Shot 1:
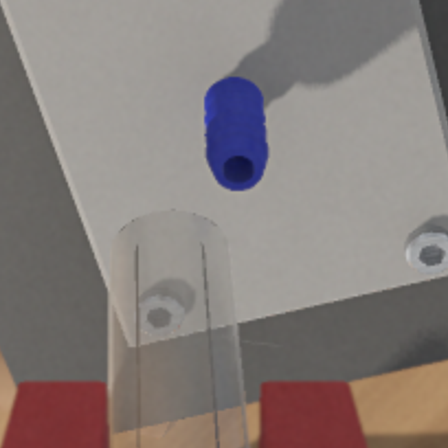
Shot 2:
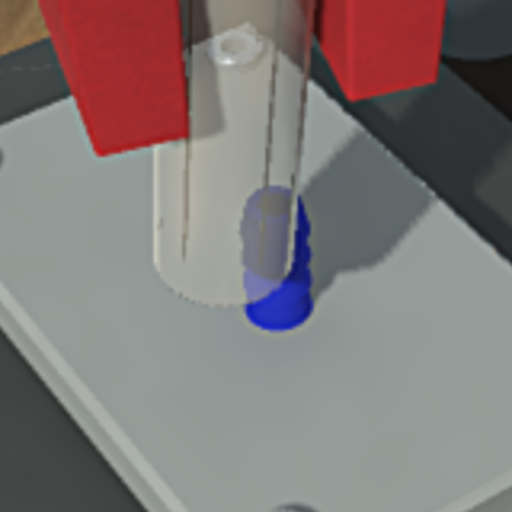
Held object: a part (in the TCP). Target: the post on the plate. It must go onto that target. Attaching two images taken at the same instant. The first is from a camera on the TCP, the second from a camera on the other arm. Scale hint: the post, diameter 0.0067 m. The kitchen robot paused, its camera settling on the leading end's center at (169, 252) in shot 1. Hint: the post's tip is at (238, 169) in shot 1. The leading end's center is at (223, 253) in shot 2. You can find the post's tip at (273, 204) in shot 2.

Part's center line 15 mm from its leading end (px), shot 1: (175, 371)
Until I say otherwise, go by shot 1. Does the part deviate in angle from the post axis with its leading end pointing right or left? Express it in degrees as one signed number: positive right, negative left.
-2.2
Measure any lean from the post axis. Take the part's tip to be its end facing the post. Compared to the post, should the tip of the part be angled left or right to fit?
Right.
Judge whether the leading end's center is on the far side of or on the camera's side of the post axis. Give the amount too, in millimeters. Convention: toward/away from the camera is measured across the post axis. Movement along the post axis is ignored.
Far side, 7.8 mm
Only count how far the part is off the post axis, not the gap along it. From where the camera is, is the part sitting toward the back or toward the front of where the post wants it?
back
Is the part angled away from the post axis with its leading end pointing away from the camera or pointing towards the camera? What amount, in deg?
Towards, 8.7°
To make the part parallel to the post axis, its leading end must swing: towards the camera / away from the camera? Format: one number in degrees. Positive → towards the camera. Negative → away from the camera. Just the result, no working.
-8.7
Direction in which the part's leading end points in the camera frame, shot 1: [-0.04, -0.51, 0.86]
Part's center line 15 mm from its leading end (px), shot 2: (228, 141)
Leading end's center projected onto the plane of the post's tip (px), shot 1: (170, 234)
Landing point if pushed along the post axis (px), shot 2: (224, 278)
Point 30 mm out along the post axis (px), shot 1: (252, 376)
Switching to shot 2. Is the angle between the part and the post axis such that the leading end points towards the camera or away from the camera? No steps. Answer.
Away
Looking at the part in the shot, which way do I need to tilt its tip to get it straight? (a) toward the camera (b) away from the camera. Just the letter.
a
